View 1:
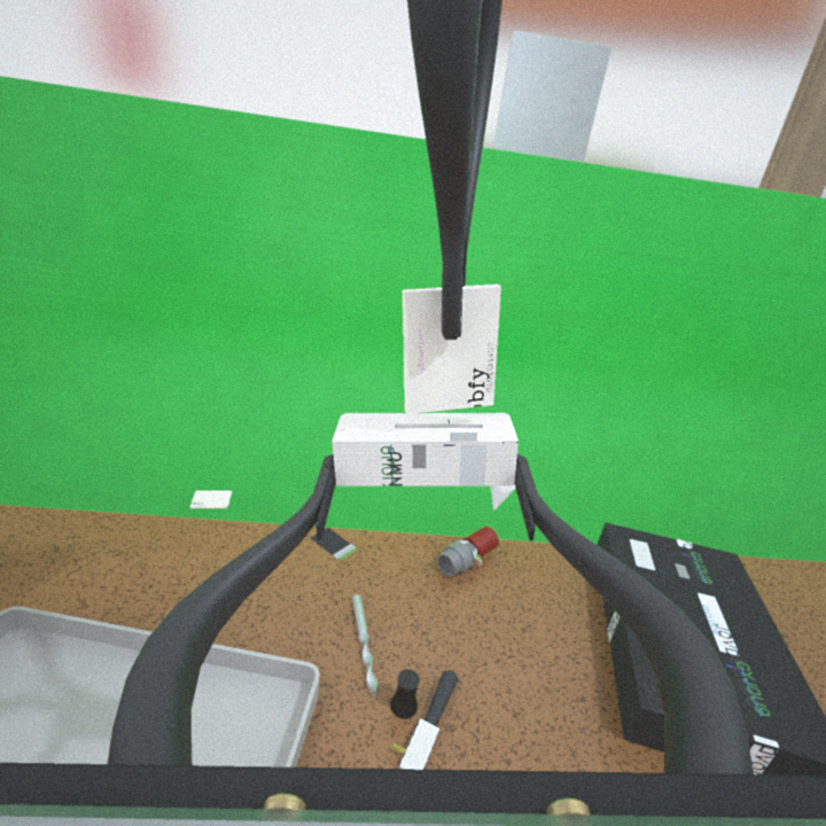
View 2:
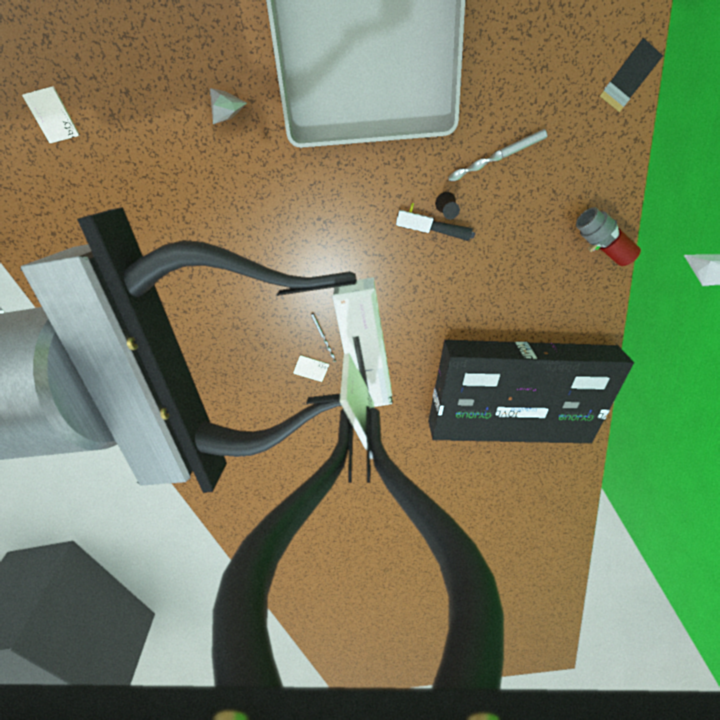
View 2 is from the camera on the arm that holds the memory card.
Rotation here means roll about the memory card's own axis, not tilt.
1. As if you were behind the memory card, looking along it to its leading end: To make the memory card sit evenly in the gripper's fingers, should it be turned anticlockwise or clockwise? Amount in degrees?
Clockwise, 24°

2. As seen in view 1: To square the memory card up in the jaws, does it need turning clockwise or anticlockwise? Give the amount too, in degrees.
Clockwise, 24°

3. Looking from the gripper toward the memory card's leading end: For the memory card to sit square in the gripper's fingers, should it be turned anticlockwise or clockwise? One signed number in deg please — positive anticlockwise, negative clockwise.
-24

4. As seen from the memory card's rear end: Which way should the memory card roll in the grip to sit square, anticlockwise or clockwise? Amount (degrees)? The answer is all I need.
Clockwise, 24°
